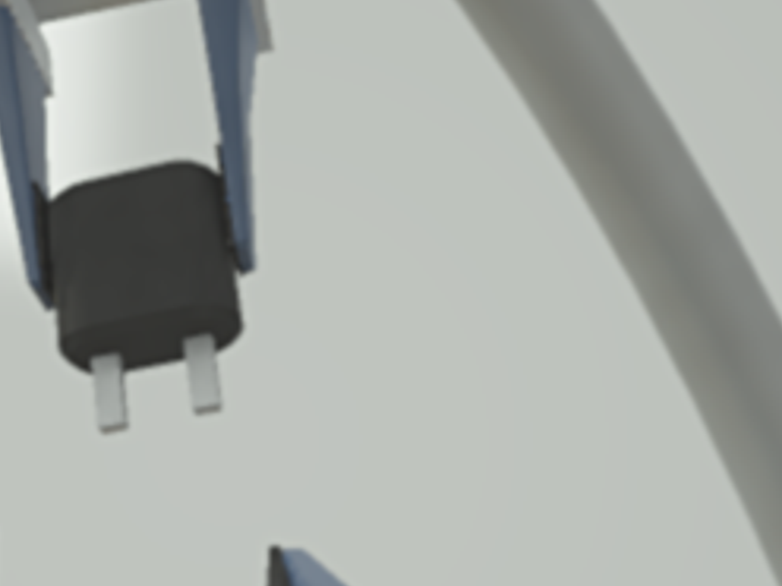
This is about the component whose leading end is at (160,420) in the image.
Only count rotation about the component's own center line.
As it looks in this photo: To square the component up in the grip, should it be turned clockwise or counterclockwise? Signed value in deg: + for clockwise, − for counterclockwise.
3
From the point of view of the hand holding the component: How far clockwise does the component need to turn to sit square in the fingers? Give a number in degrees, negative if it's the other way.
-3
